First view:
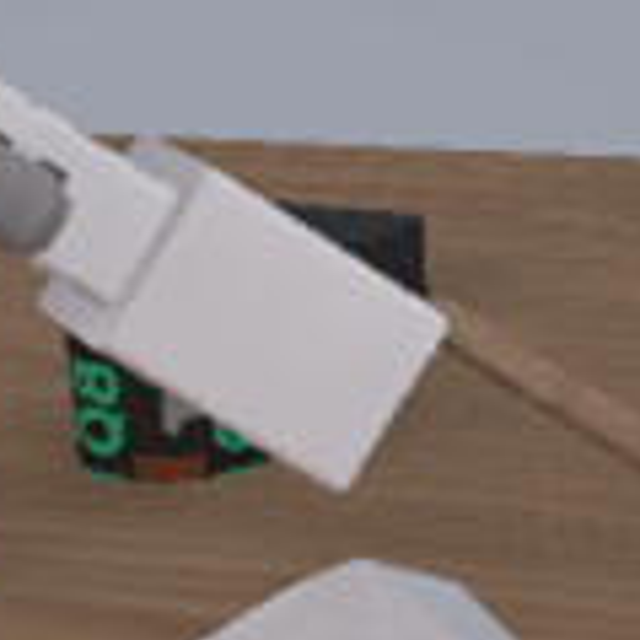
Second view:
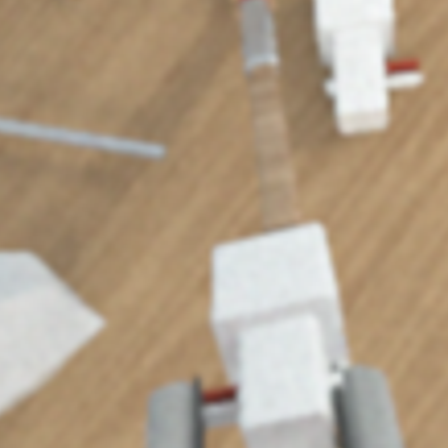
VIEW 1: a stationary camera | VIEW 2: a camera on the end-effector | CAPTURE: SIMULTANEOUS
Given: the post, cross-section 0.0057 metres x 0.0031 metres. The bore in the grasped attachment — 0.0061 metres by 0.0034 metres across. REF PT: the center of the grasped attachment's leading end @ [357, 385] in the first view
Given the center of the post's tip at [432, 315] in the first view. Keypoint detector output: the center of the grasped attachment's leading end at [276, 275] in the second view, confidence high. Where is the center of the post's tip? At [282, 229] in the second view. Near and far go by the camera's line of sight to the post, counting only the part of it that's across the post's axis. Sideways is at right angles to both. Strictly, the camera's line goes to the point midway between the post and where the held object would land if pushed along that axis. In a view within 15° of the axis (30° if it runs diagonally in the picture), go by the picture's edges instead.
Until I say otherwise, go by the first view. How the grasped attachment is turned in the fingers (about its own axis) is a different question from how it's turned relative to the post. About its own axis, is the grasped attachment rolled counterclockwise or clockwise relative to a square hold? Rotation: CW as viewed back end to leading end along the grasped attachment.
Counterclockwise
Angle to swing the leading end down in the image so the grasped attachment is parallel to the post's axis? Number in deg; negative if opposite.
-1
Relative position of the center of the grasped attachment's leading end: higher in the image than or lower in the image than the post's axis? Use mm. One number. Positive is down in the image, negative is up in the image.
6.9
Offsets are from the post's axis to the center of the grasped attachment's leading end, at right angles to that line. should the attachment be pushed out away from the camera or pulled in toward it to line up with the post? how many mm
pulled in toward the camera, 2.5 mm
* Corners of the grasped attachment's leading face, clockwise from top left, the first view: [370, 277], [453, 321], [343, 499], [266, 446]
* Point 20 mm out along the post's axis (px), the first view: [202, 173]
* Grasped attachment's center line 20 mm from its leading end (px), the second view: [282, 348]
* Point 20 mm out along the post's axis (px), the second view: [291, 300]
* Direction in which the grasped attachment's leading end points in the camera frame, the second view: [-0.03, -0.62, 0.78]
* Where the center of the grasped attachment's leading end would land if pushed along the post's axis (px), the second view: [276, 271]
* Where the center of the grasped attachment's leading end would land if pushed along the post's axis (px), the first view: [368, 392]
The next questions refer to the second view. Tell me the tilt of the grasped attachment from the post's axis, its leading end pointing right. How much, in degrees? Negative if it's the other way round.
1
